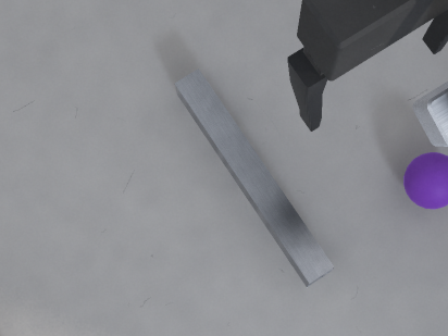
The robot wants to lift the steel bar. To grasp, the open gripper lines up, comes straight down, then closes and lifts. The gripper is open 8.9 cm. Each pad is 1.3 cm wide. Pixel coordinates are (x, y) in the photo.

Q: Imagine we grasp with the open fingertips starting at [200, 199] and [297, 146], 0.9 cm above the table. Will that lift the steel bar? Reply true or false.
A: true
